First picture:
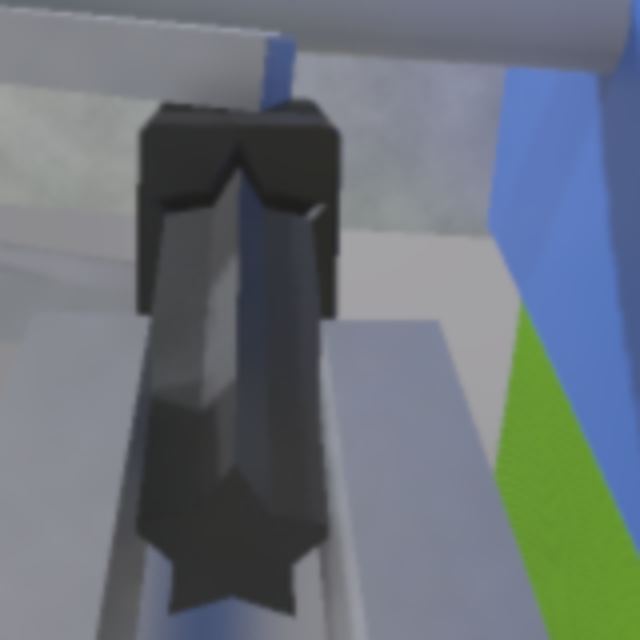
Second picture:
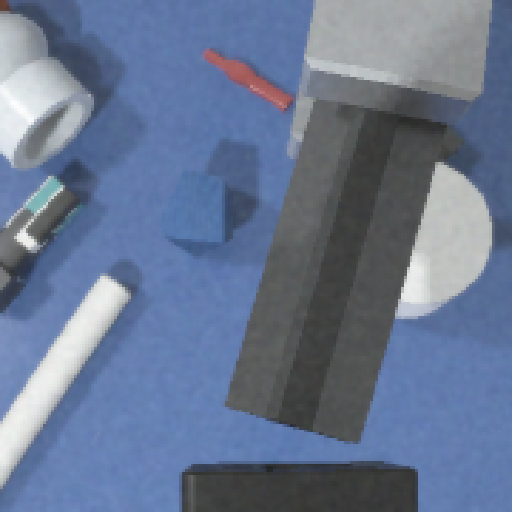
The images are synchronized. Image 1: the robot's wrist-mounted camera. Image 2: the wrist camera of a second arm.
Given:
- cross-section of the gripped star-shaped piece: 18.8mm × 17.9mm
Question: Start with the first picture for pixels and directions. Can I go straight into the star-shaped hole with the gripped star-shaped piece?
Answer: Not yet. Swing the gripped star-shaped piece's rear end 16.4 deg toward the top of the picture, pivoting on its tip. Then push it straight in.
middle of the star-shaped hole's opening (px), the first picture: (238, 229)
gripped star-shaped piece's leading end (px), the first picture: (237, 238)
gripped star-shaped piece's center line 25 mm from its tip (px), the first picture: (236, 336)
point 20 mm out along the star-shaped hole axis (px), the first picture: (237, 257)
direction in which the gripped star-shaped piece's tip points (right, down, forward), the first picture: [-0.03, -0.33, 0.94]
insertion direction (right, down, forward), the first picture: [-0.04, -0.05, 1.00]
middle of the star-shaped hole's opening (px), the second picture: (294, 465)
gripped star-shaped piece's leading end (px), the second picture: (295, 427)
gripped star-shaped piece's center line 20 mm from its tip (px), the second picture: (336, 283)
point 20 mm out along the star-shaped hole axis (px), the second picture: (292, 314)
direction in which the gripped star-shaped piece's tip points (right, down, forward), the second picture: [-0.27, 0.96, -0.02]
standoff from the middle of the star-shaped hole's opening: 5 mm
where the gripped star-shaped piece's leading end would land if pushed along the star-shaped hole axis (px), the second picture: (296, 465)
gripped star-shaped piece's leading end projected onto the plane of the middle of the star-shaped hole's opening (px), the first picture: (238, 231)
